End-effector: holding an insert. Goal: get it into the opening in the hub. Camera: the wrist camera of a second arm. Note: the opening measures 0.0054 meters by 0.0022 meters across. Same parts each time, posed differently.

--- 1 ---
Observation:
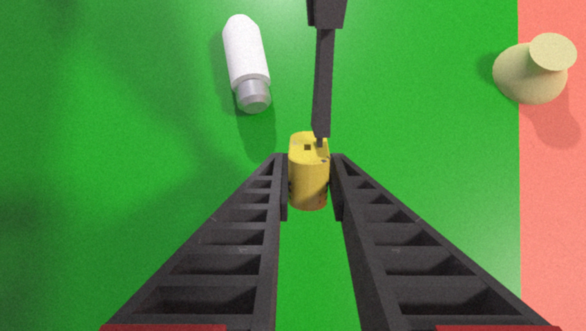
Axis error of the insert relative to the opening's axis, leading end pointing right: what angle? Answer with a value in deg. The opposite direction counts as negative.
-1
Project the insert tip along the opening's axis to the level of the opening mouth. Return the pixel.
(319, 147)
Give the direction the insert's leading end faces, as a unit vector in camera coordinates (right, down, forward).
[-0.02, 0.91, 0.41]
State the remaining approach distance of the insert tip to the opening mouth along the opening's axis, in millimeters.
1 mm

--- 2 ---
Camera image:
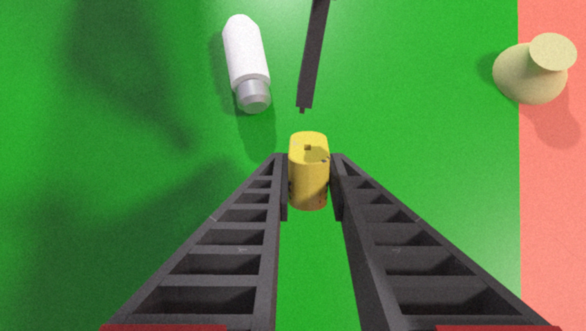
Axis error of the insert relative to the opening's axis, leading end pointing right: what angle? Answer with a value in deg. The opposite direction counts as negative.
-8
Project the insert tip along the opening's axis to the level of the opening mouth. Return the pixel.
(301, 147)
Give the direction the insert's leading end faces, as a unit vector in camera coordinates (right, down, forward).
[-0.13, 0.74, 0.66]
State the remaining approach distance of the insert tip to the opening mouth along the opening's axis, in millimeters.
12 mm

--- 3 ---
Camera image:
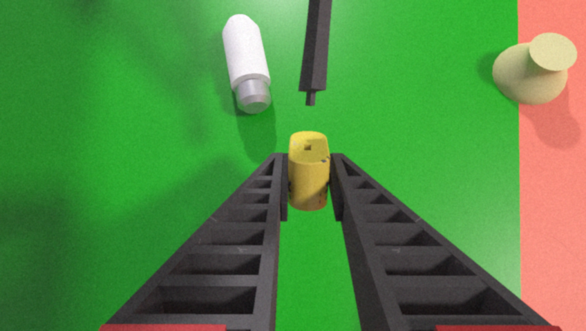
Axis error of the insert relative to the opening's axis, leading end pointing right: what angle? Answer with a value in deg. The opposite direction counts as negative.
-4
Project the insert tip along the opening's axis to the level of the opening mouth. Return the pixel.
(308, 143)
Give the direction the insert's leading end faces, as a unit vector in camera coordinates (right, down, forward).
[-0.09, 0.99, 0.12]
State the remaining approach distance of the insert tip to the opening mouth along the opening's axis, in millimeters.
13 mm

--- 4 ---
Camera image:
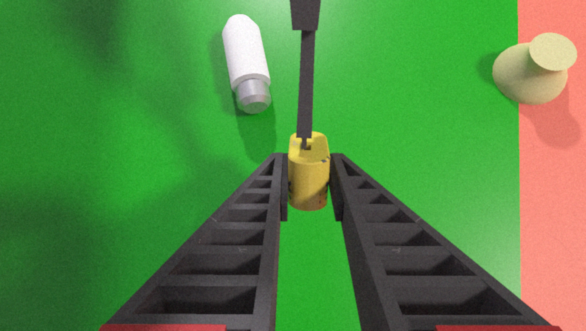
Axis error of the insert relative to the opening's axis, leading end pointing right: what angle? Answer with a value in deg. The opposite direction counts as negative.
-1
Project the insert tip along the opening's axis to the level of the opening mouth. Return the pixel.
(304, 148)
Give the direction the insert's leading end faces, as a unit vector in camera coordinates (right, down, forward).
[-0.03, 0.94, 0.33]
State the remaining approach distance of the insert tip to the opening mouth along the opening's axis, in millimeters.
0 mm
